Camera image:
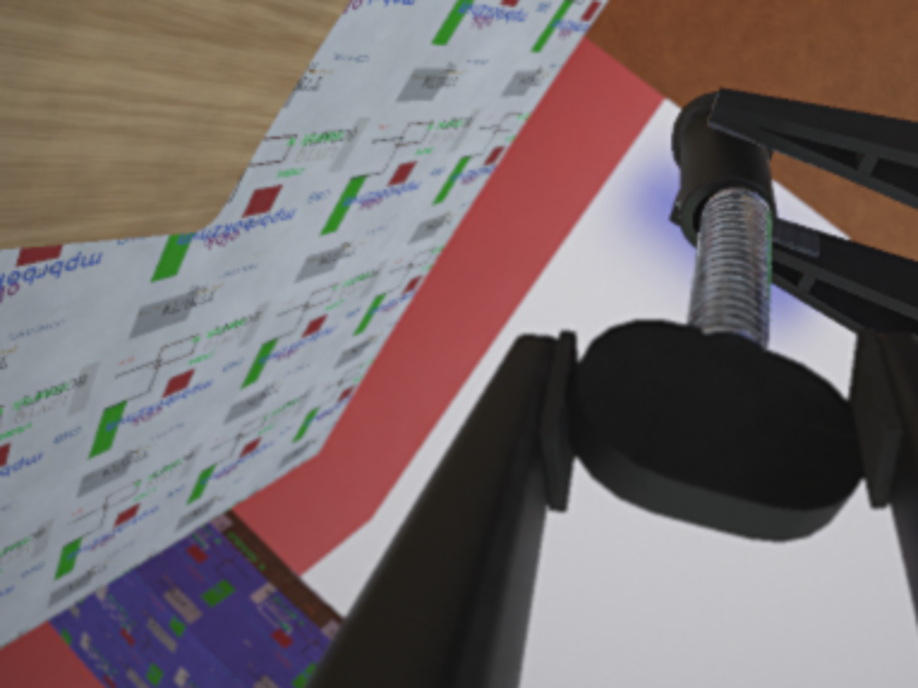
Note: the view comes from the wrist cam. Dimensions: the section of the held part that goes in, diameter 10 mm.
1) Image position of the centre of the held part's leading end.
(736, 216)

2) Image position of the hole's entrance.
(728, 220)

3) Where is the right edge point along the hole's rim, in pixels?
(764, 217)

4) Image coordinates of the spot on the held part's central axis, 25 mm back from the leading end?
(727, 331)

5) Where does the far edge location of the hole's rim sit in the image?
(730, 249)

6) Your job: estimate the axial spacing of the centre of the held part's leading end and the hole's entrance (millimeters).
2.3

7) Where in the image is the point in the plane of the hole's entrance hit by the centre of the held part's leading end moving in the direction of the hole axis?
(736, 207)

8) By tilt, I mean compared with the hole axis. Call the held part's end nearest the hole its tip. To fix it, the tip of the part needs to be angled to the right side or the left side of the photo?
It needs to be angled to the left side.

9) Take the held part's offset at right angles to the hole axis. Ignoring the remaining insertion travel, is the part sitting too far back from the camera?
No.

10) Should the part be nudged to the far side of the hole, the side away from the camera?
Yes

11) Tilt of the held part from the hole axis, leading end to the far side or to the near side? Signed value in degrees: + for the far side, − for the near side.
1
